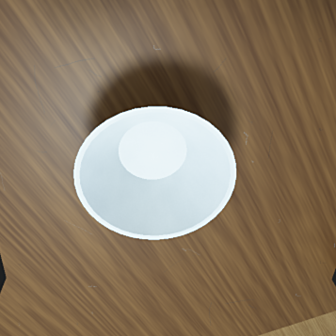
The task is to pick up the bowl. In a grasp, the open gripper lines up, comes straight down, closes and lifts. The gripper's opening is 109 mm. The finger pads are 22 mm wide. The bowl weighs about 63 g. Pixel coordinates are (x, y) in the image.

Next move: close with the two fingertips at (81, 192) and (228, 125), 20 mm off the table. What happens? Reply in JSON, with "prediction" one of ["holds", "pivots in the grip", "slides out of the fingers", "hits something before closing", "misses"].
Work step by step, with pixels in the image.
Way in: clear.
The fingers overlap it by 17 mm from their tips.
Width at the pads: 97 mm
Once gripped, the pads press on it about 30° from head-on.
Weight: about 63 g
Center of mass: (153, 161), 4 mm horizontally from the middle of where it's gripped
The pads can hold that.
Answer: {"prediction": "holds"}
